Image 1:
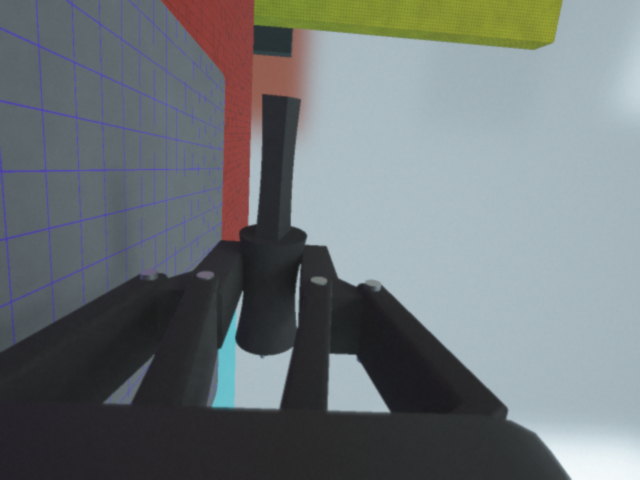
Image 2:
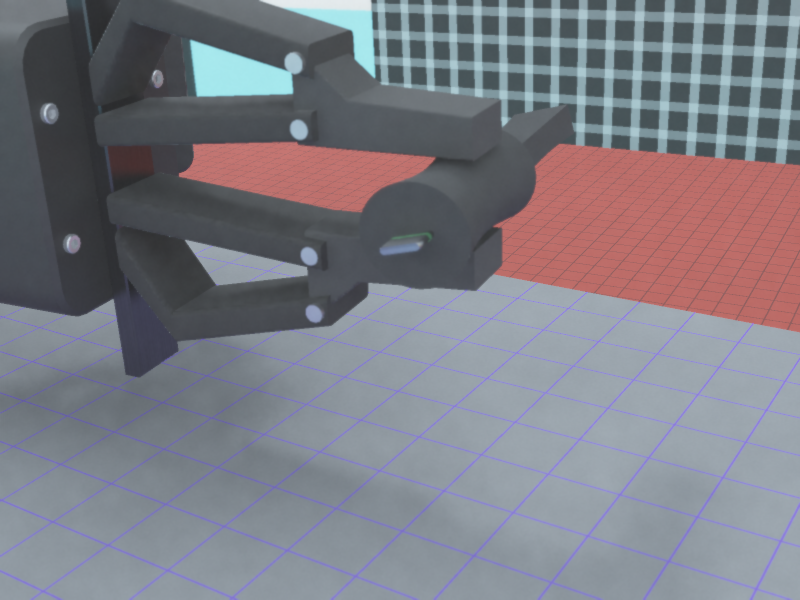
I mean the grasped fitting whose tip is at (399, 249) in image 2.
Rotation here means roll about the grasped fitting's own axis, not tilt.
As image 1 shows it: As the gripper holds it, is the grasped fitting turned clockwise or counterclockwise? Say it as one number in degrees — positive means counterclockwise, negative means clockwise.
-14
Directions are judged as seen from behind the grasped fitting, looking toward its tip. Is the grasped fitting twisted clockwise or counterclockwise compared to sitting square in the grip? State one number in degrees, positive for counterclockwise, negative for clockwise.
-14
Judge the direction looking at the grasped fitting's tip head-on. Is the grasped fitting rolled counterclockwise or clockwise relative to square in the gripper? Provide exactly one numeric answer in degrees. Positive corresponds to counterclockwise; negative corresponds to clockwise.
14
